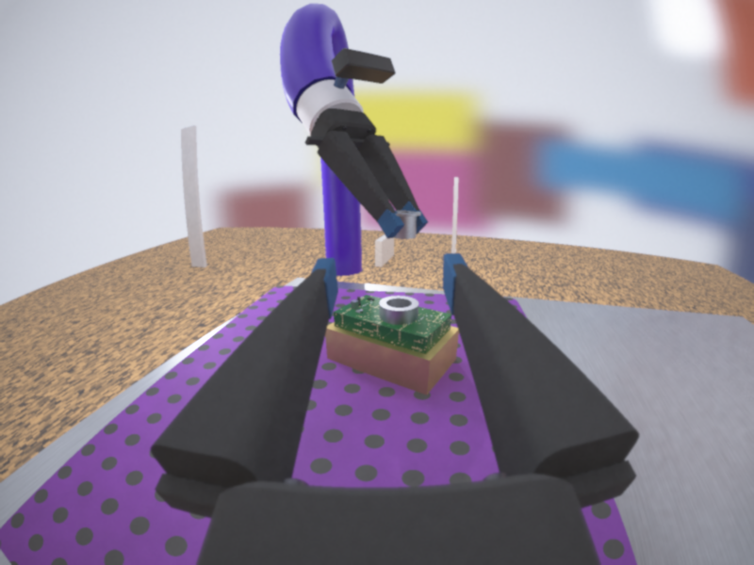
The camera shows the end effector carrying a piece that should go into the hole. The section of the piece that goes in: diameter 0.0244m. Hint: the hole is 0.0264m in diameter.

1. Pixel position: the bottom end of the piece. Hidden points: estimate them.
(403, 236)

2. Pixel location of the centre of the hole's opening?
(399, 302)

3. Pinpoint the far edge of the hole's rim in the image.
(399, 298)

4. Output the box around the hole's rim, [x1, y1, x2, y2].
[386, 298, 411, 307]

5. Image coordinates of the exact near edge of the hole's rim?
(398, 307)

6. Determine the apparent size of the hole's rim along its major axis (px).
26

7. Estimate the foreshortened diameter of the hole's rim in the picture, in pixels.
10

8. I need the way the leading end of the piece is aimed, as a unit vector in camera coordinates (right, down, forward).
[0.00, 0.95, 0.31]

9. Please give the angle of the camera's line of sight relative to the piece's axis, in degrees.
80

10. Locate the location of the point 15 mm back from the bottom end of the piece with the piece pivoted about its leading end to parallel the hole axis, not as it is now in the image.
(403, 221)

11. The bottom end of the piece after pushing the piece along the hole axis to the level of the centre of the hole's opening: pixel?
(402, 302)

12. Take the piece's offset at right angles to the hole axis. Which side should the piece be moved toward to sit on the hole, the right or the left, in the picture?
left

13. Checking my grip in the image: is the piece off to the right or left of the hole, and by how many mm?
Right, 3 mm

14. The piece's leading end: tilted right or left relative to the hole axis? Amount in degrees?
0 degrees

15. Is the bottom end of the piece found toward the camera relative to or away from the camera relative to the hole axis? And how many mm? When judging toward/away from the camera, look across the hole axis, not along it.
Can't tell exactly from this view: somewhere between 7 mm toward and 5 mm away. A closer look or another angle would help.
